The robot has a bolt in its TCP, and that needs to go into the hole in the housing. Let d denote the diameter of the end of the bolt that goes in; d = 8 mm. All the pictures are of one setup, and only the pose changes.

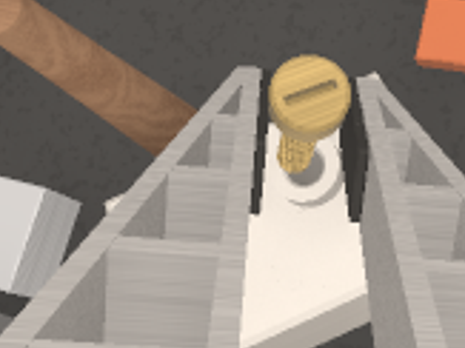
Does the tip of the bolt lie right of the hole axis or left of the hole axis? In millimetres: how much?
1.9 mm left

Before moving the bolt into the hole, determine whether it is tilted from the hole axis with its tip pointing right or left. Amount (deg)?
20° left

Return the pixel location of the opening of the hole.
[304, 166]

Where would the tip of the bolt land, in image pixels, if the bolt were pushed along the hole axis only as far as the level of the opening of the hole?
[296, 159]

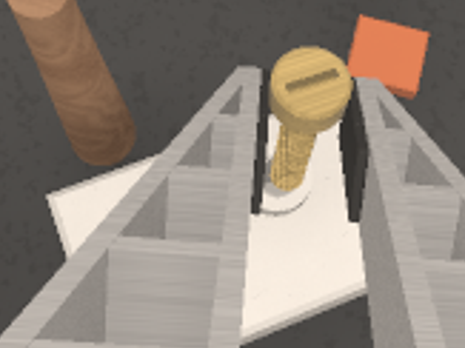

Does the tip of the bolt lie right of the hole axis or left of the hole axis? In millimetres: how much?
1.8 mm right

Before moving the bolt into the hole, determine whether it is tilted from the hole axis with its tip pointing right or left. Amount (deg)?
2° left

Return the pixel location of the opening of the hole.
[277, 175]

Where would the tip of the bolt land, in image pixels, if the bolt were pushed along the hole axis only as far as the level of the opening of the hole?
[284, 181]

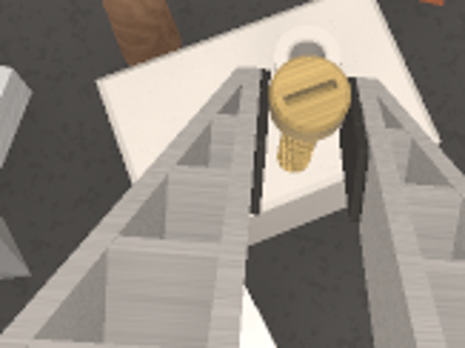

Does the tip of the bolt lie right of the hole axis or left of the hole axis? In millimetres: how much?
3.2 mm left

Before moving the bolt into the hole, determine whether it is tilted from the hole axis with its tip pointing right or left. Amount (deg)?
4° left

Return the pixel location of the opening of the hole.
[307, 56]

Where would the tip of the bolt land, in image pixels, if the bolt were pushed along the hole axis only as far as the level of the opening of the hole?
[293, 168]

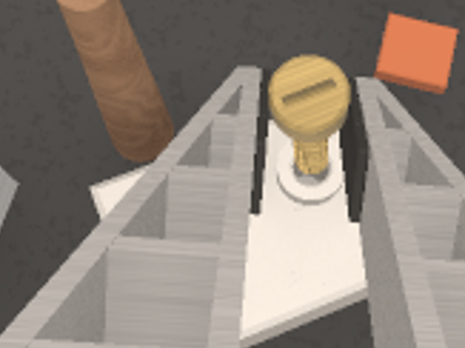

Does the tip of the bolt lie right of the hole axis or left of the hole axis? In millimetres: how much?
0.6 mm left

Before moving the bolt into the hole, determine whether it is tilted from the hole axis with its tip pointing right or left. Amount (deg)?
4° right

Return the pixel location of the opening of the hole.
[311, 166]

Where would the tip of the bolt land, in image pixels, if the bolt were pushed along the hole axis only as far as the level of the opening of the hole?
[308, 170]

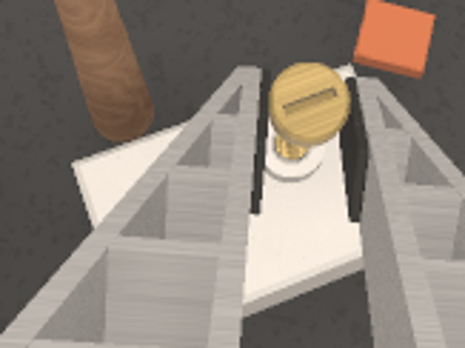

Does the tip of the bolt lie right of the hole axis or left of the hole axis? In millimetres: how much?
0.0 mm

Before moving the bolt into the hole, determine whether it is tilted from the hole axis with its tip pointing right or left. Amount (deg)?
2° left

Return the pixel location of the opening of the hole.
[291, 144]

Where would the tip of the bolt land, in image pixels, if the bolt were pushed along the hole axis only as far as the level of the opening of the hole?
[287, 158]

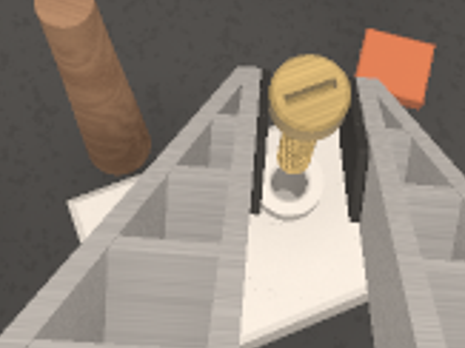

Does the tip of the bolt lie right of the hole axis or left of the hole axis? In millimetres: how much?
0.0 mm

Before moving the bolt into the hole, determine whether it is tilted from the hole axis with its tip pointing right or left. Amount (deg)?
0°

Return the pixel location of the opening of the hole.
[289, 181]

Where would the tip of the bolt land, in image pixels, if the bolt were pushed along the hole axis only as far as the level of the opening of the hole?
[289, 173]
